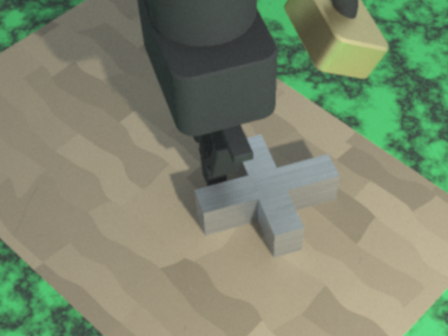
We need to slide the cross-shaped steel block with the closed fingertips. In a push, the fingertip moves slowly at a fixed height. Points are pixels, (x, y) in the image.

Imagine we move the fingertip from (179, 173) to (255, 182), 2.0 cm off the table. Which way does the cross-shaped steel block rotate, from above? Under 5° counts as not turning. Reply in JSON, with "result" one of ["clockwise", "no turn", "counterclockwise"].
{"result": "no turn"}
